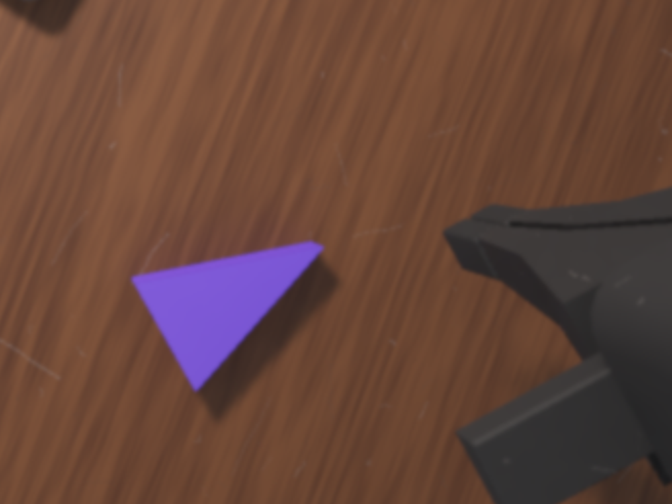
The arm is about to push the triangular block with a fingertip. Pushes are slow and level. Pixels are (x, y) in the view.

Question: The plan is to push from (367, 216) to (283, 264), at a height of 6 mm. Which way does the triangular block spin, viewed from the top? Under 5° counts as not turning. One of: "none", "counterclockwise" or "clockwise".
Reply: none
